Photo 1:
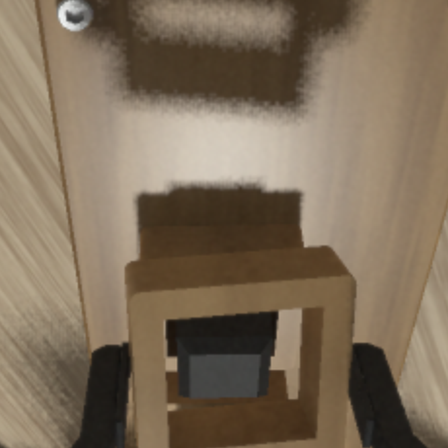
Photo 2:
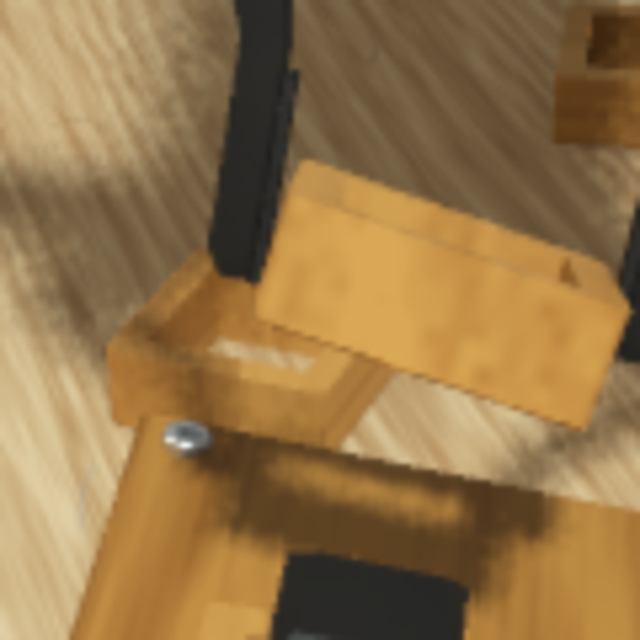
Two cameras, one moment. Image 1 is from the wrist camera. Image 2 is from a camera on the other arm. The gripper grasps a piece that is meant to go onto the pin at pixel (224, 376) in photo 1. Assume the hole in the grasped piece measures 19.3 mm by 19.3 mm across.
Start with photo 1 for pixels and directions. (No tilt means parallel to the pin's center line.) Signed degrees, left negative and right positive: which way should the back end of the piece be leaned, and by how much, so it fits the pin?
-9°

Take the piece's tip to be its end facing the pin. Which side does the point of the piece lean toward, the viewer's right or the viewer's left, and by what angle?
The viewer's left, 9°

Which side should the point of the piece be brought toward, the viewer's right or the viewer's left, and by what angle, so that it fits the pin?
The viewer's right, 9°

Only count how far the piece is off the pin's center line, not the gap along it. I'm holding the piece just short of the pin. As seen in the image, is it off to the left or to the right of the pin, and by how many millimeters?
To the right, 1 mm

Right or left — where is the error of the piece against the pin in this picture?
Right

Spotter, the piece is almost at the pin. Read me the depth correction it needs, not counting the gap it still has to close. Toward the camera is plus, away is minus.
-21 mm

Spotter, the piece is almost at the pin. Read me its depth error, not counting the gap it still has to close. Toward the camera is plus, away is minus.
+21 mm

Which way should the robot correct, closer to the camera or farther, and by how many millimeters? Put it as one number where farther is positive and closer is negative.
+21 mm

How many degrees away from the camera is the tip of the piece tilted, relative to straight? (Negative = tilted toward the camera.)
19°

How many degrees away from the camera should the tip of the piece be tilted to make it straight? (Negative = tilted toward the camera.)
-19°
